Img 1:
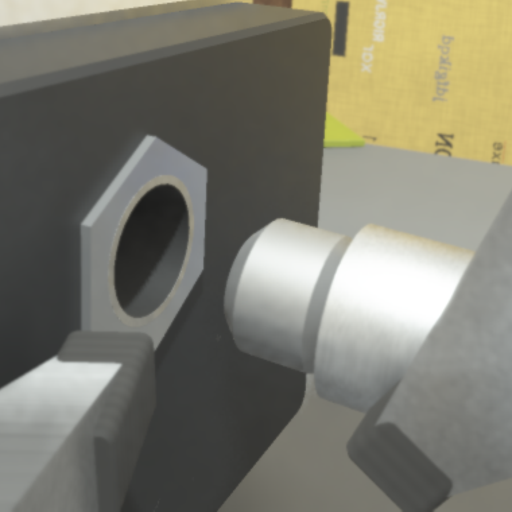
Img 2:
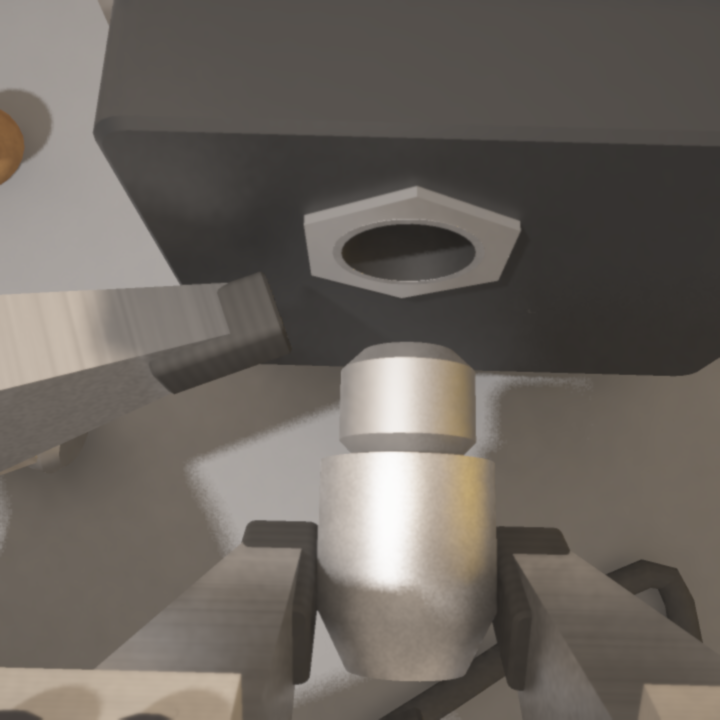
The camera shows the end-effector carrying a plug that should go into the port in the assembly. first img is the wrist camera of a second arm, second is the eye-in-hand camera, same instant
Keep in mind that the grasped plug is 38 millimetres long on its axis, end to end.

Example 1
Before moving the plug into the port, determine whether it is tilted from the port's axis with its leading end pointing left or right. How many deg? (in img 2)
Left, 0.1°
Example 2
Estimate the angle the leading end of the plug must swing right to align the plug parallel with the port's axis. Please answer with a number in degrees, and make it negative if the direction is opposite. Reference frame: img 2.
0.1
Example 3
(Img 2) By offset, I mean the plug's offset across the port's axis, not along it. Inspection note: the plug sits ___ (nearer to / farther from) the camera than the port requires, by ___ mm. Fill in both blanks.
Farther from, 1 mm
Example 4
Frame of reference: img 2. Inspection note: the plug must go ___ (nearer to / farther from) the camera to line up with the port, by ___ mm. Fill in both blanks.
Nearer to, 1 mm
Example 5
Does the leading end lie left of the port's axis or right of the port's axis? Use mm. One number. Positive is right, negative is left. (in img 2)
0
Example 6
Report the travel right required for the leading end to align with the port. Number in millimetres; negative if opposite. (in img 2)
0
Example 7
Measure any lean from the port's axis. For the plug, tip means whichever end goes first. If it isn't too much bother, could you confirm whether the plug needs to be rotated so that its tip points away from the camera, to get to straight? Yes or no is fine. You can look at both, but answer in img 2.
Yes
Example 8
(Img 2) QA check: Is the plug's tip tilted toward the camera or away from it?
The tip is tilted 3.3° toward the camera.
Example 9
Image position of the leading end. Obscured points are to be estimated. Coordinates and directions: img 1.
(247, 279)
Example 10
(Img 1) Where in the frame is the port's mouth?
(154, 250)
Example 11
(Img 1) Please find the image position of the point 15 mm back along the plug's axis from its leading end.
(357, 313)
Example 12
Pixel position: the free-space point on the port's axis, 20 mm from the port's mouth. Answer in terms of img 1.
(292, 284)
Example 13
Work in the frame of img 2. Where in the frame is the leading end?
(408, 354)
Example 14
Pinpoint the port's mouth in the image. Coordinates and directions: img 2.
(408, 254)
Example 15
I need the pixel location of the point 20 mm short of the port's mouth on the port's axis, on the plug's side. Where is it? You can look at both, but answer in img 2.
(406, 400)
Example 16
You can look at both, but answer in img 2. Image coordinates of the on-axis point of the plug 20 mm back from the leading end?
(406, 511)
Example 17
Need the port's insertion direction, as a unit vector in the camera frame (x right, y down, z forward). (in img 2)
[0.03, -0.96, 0.29]
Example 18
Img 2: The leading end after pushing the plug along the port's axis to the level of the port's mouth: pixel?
(409, 257)
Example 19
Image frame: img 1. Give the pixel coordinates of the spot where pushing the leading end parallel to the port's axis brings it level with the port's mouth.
(154, 256)
